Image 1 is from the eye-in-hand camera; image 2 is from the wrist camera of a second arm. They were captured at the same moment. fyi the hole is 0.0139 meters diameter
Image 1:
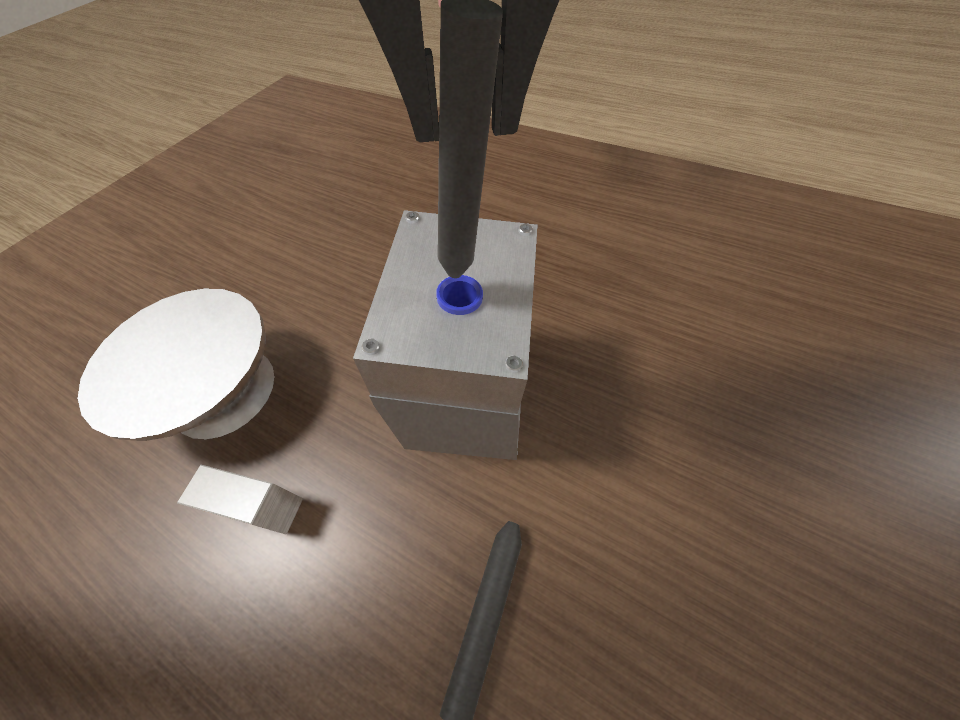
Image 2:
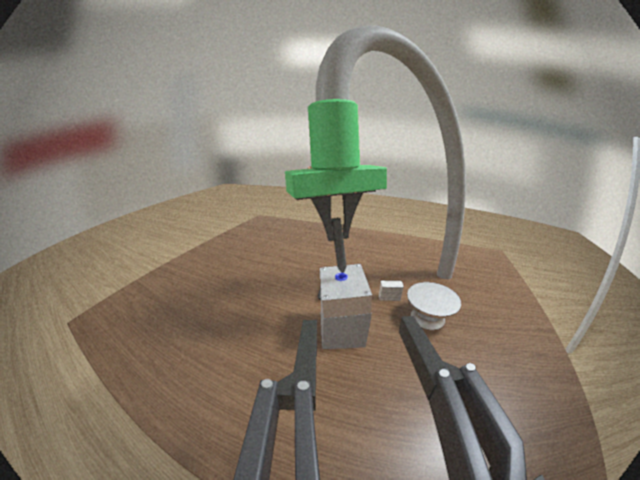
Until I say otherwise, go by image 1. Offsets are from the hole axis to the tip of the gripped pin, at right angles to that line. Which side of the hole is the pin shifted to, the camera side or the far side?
The far side, 2.8 mm.
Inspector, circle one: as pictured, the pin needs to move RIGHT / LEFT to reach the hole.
Right
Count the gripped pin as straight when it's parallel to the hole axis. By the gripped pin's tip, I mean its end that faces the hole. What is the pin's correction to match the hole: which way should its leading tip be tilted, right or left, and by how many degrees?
Right, 4 degrees
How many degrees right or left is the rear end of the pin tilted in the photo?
4° right.
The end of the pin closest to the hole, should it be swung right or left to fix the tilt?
It should be swung right.
